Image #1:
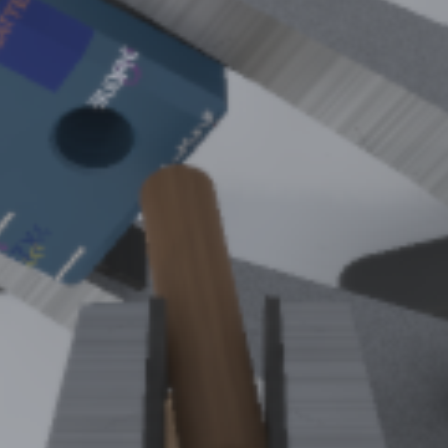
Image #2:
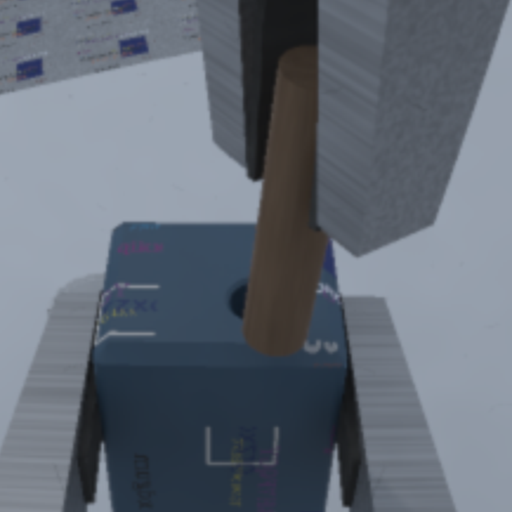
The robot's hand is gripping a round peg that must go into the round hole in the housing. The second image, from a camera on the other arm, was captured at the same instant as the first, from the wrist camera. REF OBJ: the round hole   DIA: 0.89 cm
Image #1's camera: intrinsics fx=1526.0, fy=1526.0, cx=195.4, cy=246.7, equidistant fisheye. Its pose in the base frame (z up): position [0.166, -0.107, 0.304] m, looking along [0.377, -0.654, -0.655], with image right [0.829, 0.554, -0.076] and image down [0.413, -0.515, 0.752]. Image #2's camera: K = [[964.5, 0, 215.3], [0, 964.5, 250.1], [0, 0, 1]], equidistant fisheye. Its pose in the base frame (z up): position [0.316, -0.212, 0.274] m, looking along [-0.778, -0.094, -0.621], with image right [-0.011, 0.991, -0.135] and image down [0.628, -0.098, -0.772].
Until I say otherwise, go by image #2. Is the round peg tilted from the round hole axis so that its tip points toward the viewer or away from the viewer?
Away
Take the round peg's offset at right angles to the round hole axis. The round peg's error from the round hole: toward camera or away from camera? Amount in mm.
Toward camera, 10.2 mm.
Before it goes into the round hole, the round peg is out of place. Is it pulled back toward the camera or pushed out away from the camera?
Pulled back
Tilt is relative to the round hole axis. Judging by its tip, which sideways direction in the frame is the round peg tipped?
Left
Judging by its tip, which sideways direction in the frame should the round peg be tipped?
Right
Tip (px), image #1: x=177, y=194
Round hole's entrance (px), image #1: x=94, y=141
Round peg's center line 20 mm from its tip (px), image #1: x=200, y=319
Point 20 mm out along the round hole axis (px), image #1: x=83, y=262
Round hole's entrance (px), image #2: x=261, y=299
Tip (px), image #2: x=274, y=330
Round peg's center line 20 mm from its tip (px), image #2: x=295, y=217
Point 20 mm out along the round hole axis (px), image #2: x=266, y=180
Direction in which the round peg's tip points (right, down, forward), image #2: [-0.07, 0.71, 0.70]
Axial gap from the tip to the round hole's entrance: 3.6 mm
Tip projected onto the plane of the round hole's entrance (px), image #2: x=273, y=351
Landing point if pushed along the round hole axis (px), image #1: x=177, y=173
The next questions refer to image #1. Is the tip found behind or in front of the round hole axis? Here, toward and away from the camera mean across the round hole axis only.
Behind
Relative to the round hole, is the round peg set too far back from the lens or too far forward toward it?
Too far back from the lens, 4.0 mm.
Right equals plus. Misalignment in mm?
9.6 mm
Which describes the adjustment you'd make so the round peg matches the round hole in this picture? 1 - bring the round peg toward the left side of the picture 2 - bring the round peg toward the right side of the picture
1
